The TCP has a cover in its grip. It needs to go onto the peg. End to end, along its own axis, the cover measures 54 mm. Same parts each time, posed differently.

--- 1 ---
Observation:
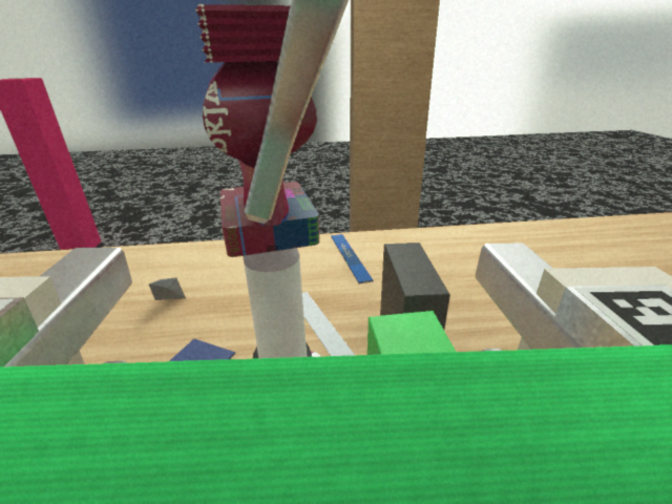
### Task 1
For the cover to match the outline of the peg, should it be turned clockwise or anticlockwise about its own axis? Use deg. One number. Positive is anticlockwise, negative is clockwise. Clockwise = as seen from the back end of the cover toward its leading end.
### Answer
0
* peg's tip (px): x=270, y=252

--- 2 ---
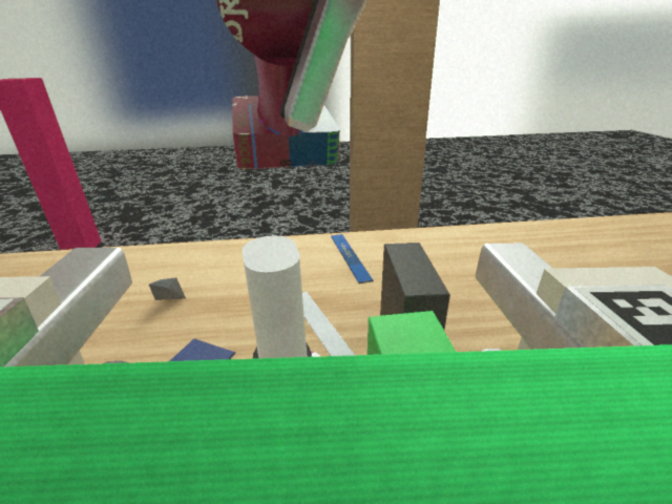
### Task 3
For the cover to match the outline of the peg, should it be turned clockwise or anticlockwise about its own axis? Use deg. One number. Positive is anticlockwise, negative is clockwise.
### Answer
4
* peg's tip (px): x=270, y=252

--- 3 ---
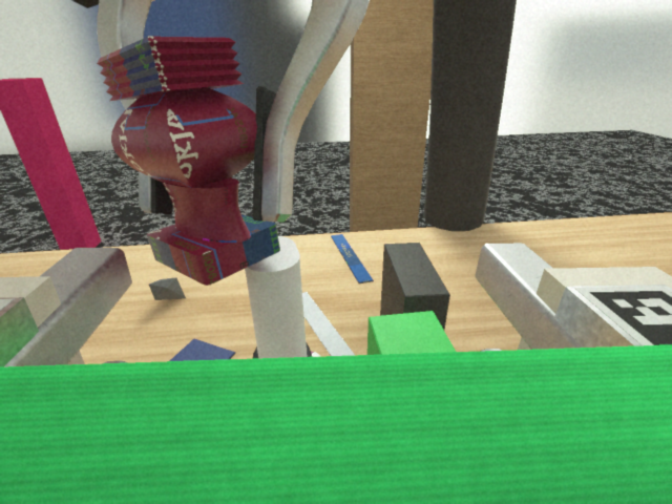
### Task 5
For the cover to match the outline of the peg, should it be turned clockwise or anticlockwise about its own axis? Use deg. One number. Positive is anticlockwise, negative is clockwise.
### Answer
-32
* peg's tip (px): x=270, y=252

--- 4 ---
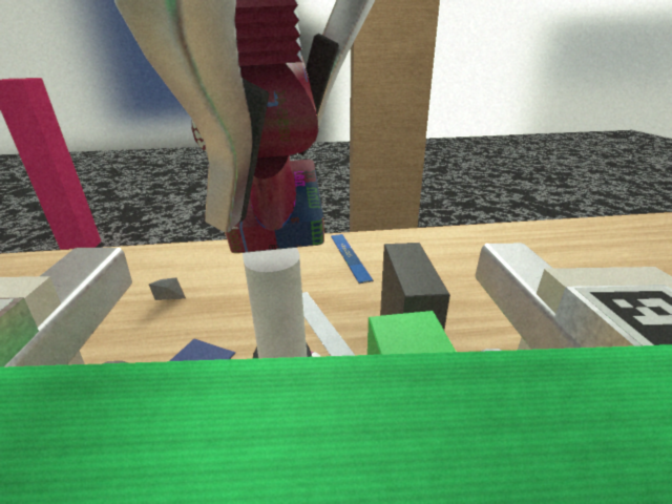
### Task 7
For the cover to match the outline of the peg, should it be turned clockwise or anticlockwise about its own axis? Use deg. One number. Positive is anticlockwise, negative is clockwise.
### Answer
9
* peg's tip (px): x=270, y=252

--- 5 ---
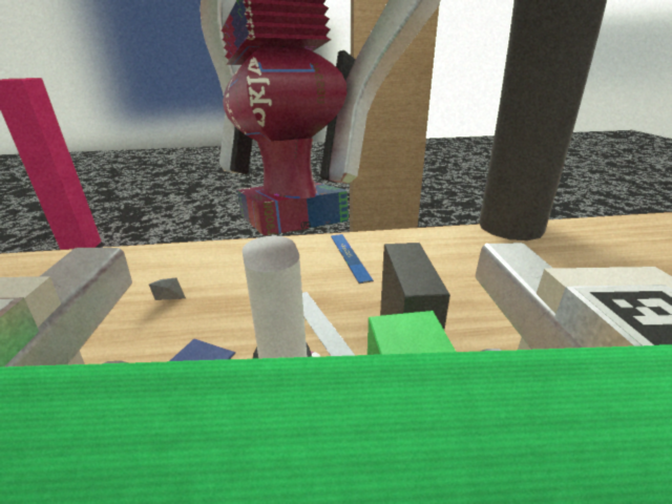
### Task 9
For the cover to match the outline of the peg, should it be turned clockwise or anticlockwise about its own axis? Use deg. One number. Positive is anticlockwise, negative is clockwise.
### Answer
-9
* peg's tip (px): x=270, y=252
